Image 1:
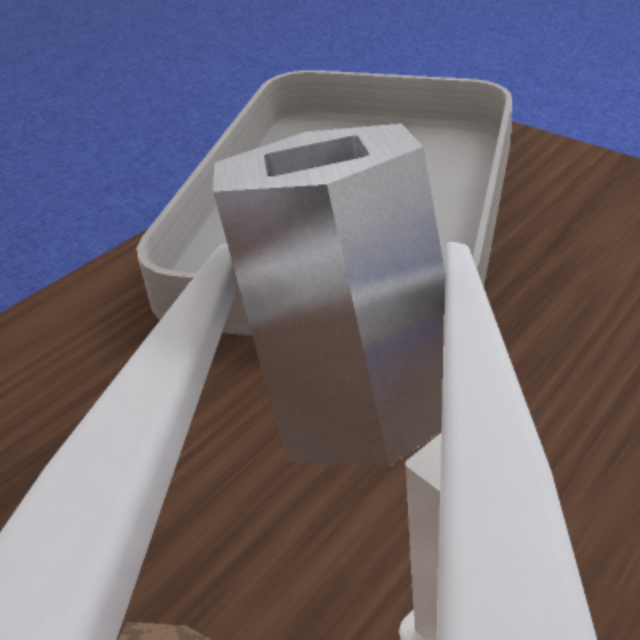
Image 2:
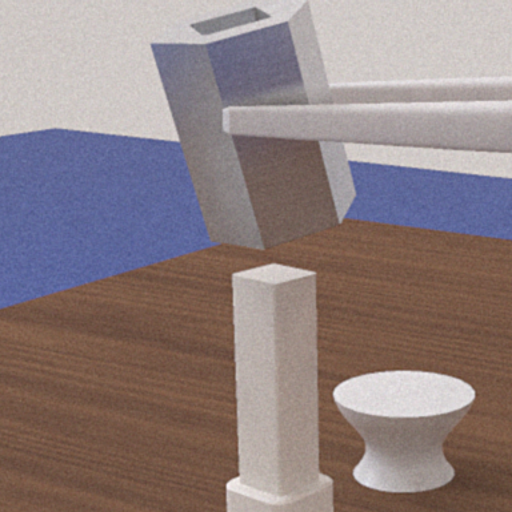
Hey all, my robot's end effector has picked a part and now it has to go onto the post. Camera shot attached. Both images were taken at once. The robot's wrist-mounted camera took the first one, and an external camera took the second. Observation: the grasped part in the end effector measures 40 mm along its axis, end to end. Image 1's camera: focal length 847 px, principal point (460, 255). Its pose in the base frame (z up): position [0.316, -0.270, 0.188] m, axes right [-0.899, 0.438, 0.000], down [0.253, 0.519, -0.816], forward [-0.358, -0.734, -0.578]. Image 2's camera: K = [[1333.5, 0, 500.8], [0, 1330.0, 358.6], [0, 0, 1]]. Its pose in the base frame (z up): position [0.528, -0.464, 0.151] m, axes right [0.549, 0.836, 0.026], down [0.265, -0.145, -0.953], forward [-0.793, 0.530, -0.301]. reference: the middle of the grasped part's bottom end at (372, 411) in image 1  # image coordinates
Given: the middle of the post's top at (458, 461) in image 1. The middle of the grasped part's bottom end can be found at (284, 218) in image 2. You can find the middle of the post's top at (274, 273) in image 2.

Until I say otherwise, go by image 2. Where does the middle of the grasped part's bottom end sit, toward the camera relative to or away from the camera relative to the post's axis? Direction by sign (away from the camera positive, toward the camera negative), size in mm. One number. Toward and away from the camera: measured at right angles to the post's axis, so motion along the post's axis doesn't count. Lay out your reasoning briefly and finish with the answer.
Image 2: lower end at (284, 218), post at (274, 273)
Image 1: lower end at (372, 411), post at (458, 461)
Let g be the gap along the axis, d the offset away from image 2's camera, and s the offset to the right in image 2
s ≈ 2.4 mm
In image 2 it looks 10.8 mm out along the axis: 0.97 g + 0.24 d = 10.8
In image 1 it looks -12.9 mm across the axis (right is positive): 1.0 d + 0.03 s = -12.9
Solving: g = 14.3 mm, d = -13.0 mm
Answer: -13.0

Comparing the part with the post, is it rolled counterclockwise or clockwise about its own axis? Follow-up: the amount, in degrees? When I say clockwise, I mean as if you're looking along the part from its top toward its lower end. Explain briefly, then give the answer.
Across its lower end, its midline runs from (215, 240) to (352, 197)
Matched to the post, that would run from (235, 248) to (331, 190)
So it's rolled about 32° clockwise
Answer: Clockwise, 32 deg

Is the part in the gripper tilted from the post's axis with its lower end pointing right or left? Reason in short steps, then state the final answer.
Lower end at (284, 218)
30 mm back along its center line: (244, 71)
If it were straight, that would be at (281, 63)
The difference has a component of 37.1 px left
At about 5.39 px/mm, that's 37.1 / 5.39 = 6.9 mm
Its top leans asin(6.9 / 30) = 13° that way, so its lower end points right
Answer: Right

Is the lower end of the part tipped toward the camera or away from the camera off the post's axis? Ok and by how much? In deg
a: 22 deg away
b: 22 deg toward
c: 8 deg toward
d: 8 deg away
d

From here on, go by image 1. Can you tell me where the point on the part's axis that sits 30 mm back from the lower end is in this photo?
(330, 223)

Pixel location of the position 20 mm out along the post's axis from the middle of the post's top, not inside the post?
(458, 369)

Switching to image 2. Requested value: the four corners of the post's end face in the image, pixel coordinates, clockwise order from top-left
(230, 274), (273, 263), (317, 273), (274, 284)

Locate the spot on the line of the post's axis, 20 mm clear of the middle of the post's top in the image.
(271, 178)

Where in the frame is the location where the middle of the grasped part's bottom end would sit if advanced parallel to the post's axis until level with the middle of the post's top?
(286, 289)

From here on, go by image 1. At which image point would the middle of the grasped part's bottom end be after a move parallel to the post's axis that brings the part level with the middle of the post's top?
(377, 475)

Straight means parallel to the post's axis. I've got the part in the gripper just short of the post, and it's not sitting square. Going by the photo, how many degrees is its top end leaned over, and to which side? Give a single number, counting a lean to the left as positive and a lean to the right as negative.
8°

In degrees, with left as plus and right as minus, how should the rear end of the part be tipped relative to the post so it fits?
-8°
